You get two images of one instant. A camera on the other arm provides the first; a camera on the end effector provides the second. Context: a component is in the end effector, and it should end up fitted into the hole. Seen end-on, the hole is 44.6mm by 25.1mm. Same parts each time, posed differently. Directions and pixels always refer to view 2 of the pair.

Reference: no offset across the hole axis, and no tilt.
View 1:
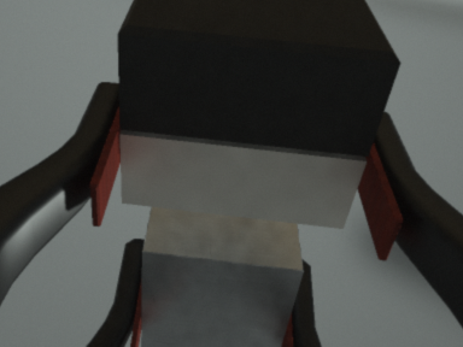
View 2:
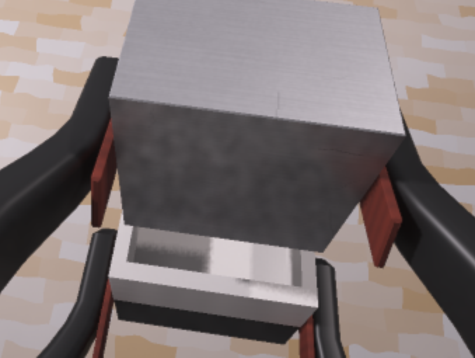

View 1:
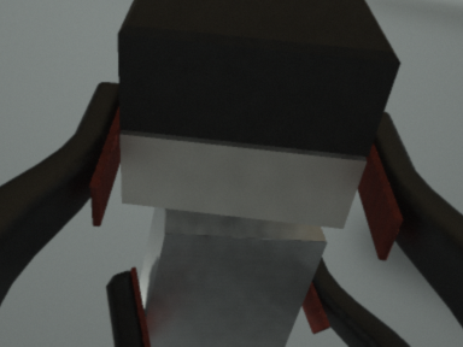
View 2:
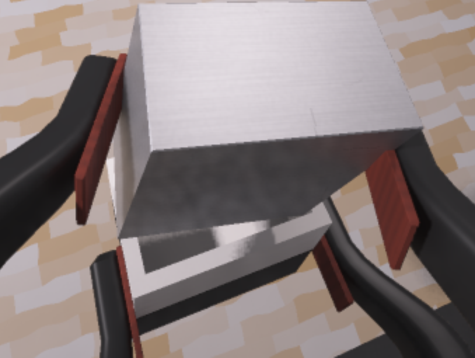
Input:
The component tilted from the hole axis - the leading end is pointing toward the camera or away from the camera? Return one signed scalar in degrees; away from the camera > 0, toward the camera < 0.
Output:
+2.4

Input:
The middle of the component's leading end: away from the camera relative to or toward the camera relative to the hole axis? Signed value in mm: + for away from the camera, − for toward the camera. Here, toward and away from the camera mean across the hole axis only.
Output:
-1.9

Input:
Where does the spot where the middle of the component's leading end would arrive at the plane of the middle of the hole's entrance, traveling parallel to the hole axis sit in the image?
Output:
x=201, y=194
